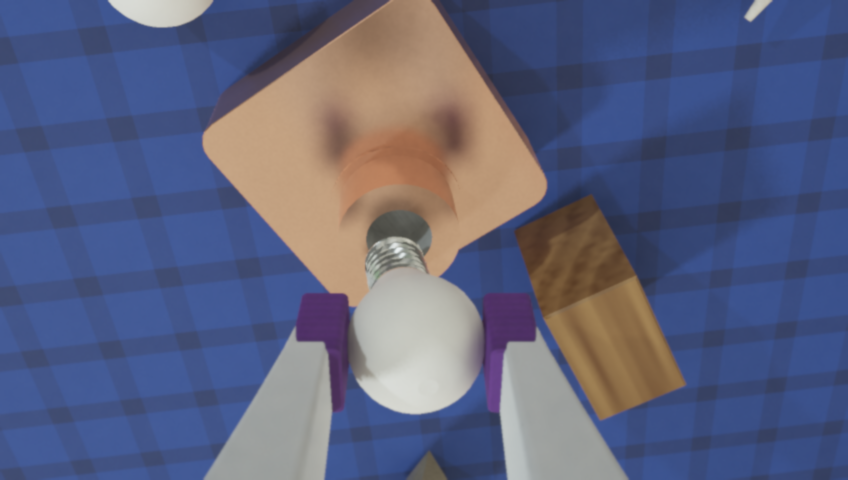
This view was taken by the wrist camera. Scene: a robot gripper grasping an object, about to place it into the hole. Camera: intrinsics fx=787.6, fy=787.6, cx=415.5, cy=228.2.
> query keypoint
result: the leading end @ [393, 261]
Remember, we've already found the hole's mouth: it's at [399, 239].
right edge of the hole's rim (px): [432, 236]
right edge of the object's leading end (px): [422, 257]
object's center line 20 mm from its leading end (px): [407, 311]
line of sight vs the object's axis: 33°
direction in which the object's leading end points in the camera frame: [-0.17, -0.49, 0.86]
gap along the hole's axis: 2.3 mm
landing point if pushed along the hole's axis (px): [393, 255]
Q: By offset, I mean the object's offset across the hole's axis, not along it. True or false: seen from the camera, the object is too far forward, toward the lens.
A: False
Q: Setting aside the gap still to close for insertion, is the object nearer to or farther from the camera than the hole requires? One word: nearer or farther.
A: farther
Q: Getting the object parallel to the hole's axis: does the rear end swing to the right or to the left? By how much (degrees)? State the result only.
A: left, 6°
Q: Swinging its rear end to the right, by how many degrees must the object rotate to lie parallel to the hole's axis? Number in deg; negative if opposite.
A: -6
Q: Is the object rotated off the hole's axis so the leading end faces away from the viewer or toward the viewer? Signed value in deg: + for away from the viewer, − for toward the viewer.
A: 0
